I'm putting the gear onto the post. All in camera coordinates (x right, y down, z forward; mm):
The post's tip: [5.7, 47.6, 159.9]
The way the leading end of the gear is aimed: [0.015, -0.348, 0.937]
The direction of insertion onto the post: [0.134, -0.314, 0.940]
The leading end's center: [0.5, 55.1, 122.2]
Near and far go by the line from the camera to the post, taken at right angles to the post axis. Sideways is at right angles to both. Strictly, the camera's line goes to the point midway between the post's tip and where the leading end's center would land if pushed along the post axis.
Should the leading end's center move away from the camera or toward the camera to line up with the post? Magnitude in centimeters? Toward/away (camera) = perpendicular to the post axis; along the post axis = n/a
away, 0.47 cm

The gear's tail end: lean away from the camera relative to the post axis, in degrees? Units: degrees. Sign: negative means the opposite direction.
1.0

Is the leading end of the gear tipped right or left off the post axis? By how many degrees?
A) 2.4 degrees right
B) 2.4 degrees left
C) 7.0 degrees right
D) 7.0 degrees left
D
